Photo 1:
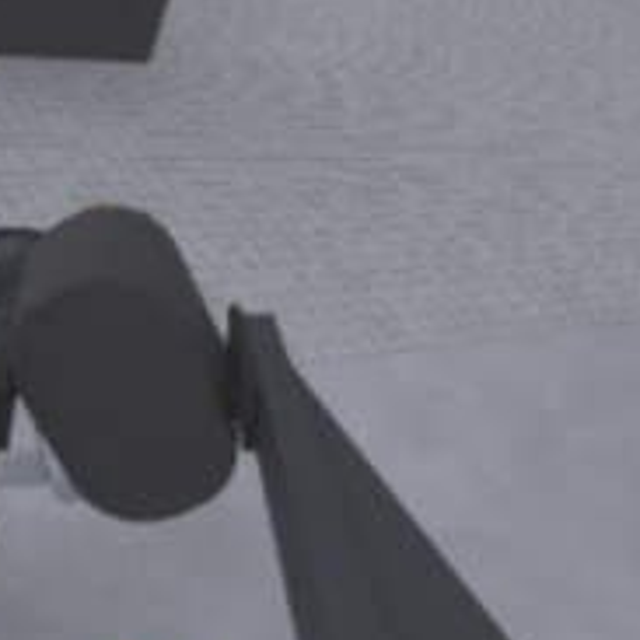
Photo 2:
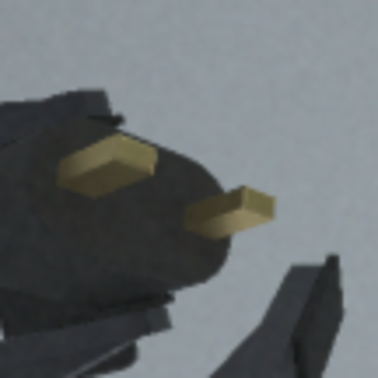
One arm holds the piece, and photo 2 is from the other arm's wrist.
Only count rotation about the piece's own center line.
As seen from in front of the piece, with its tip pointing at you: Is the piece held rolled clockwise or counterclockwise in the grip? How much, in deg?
Clockwise, 27°

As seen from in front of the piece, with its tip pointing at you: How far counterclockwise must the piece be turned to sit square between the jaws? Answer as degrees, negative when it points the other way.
27

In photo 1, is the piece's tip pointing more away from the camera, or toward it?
Away

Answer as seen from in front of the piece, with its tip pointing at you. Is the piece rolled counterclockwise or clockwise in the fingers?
Clockwise
